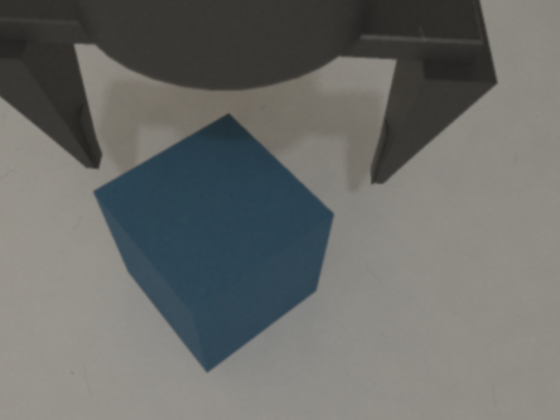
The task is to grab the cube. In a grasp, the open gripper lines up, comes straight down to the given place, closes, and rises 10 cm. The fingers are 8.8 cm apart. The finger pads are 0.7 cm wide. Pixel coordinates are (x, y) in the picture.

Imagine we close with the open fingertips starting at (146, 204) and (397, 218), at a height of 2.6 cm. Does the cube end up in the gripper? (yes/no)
no
